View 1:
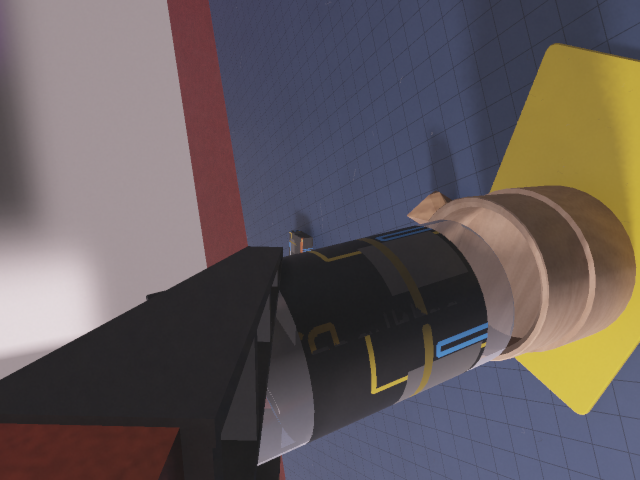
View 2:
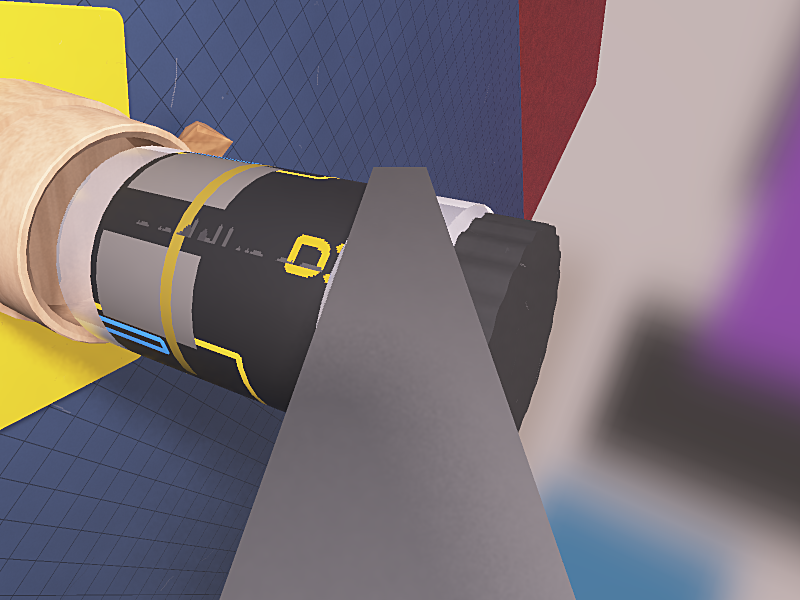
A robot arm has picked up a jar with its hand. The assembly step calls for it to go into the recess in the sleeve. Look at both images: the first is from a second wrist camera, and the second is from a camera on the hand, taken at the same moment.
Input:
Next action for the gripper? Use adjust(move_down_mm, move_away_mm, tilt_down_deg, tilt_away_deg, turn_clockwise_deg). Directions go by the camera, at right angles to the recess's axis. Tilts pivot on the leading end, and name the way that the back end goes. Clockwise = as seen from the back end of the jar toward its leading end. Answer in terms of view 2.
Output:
adjust(-0.4, 3.0, 5, 4, 0)
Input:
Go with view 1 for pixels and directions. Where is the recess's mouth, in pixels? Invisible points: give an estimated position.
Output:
x=471, y=278
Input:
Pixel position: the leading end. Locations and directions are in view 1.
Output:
x=456, y=289
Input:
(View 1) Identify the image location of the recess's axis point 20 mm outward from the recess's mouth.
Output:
x=432, y=286
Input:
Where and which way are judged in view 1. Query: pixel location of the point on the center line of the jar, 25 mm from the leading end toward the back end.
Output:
x=403, y=307
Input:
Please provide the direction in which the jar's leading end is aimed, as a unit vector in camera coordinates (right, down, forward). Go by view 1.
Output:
[0.88, -0.20, 0.43]
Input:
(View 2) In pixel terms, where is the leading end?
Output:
x=148, y=247
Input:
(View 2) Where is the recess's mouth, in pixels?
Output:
x=131, y=238
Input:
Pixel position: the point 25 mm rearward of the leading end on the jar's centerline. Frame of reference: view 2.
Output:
x=217, y=267
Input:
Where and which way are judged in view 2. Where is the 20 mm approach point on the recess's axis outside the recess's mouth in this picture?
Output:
x=184, y=260
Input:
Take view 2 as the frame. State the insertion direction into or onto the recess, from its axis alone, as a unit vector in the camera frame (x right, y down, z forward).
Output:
[-0.87, -0.33, 0.36]
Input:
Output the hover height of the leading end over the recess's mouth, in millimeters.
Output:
9.8
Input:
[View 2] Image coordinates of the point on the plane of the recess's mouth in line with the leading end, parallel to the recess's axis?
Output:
x=122, y=236
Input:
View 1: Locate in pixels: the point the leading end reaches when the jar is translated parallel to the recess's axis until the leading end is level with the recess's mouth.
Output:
x=475, y=285
